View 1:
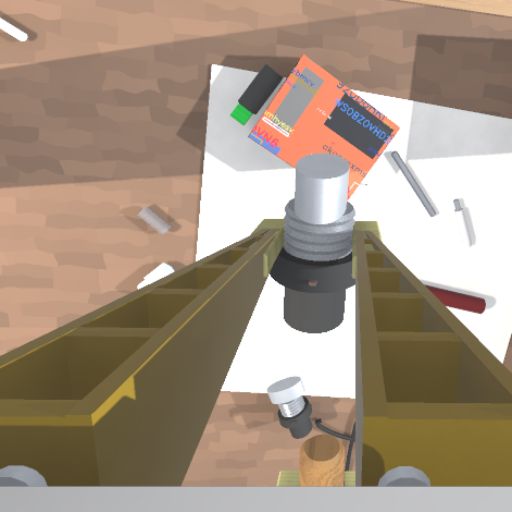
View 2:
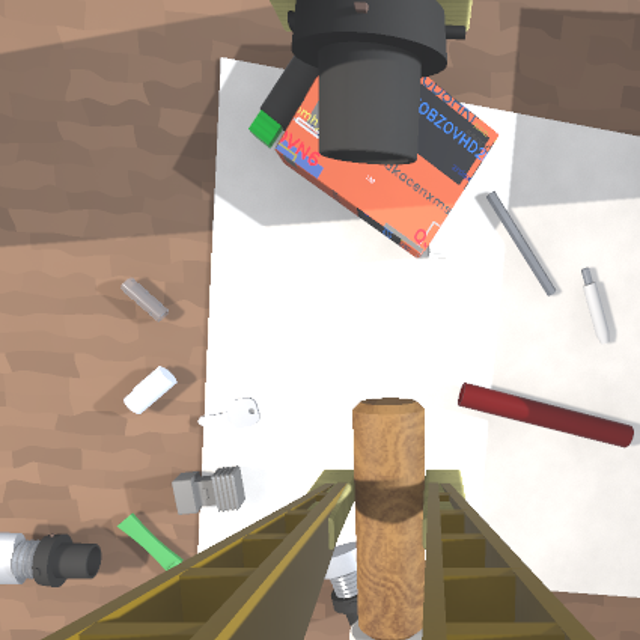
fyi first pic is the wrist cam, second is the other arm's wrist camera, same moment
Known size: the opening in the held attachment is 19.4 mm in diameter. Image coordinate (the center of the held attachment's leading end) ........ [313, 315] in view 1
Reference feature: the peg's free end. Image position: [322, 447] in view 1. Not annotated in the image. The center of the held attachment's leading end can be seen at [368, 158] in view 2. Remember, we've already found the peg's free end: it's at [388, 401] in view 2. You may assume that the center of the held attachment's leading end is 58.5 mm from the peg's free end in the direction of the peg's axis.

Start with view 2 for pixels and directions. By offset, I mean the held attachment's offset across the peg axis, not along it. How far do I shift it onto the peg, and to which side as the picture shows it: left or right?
4 mm to the right

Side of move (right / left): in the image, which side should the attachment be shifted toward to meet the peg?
Right

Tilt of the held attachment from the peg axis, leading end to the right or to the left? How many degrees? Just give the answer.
3 deg left

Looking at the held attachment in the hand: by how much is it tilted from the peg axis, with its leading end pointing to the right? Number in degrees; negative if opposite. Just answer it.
-3

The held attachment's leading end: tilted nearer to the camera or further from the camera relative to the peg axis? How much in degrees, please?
7 deg further

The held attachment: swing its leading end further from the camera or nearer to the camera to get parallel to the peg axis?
Nearer
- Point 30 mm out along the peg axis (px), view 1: [323, 383]
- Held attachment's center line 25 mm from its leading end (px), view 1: [317, 257]
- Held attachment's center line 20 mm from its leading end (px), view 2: [370, 61]
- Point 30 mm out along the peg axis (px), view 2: [386, 280]
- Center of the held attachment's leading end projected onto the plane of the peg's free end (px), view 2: [373, 400]
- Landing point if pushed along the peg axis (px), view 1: [312, 444]
